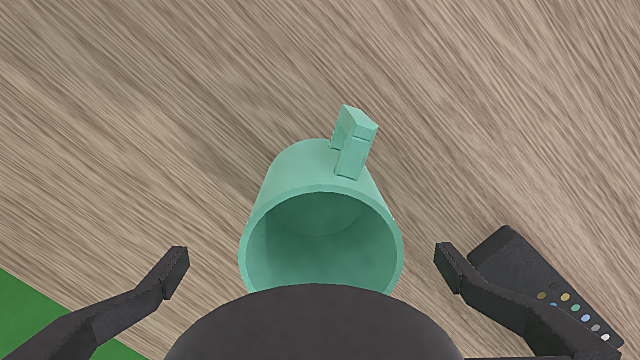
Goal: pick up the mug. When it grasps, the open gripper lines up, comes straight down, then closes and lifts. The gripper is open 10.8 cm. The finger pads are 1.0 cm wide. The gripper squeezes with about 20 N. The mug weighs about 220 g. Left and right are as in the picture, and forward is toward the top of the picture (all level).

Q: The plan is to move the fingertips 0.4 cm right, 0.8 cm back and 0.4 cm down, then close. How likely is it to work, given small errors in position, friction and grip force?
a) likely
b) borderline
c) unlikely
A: c
